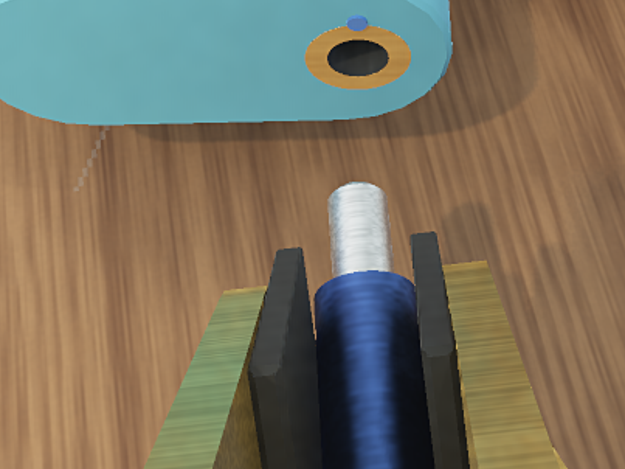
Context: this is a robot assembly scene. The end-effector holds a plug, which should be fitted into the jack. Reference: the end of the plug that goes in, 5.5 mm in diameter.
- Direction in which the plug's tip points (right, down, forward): [-0.08, -0.77, 0.63]
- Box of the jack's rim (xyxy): [327, 39, 388, 76]
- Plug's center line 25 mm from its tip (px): (378, 452)

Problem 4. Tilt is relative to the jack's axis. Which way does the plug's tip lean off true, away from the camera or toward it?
Away

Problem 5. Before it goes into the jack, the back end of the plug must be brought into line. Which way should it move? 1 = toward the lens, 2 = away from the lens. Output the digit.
2

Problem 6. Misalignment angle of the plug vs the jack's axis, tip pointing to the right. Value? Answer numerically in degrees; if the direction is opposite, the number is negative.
-3

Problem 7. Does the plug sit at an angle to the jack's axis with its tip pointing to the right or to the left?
Left

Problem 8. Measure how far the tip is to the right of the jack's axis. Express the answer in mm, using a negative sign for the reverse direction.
-0.3
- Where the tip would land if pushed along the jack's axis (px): (354, 50)
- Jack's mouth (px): (358, 58)

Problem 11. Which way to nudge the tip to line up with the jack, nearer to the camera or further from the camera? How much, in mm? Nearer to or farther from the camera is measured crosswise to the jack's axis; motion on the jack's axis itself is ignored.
Further, 1.3 mm
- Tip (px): (356, 193)
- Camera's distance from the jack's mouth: 12.2 cm
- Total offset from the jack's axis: 1.3 mm
